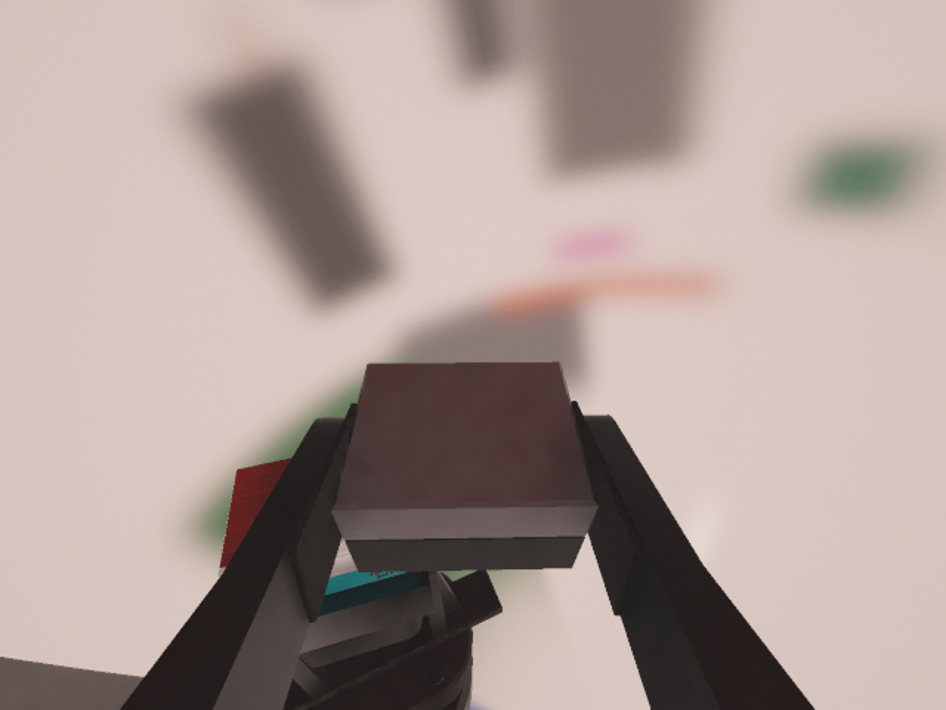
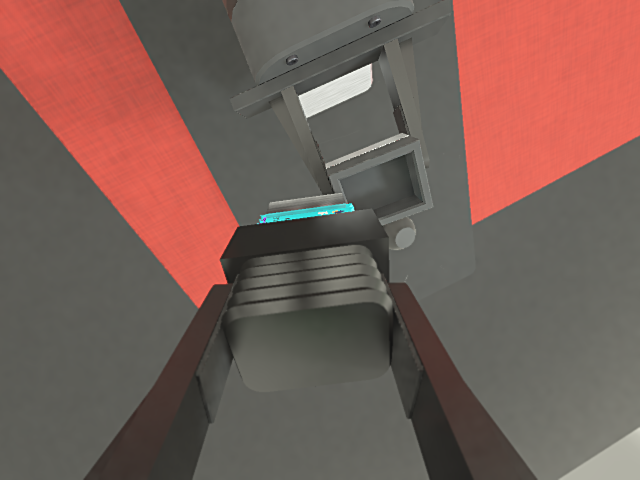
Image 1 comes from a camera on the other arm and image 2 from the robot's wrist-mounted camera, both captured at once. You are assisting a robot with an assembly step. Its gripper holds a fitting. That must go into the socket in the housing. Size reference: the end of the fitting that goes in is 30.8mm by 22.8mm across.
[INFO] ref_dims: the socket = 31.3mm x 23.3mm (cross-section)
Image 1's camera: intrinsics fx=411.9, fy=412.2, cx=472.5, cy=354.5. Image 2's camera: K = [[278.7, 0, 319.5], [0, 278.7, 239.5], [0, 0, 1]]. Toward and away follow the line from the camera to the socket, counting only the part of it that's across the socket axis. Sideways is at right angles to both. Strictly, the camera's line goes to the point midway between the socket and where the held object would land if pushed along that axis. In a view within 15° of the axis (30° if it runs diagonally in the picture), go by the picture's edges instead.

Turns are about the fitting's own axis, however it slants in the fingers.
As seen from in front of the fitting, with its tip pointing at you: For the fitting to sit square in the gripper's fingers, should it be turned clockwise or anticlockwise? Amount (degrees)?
anticlockwise, 8°
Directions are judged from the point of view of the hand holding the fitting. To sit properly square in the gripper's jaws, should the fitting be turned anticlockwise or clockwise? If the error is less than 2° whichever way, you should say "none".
clockwise
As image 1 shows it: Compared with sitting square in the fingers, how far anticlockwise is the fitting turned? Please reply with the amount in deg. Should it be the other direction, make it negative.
-8
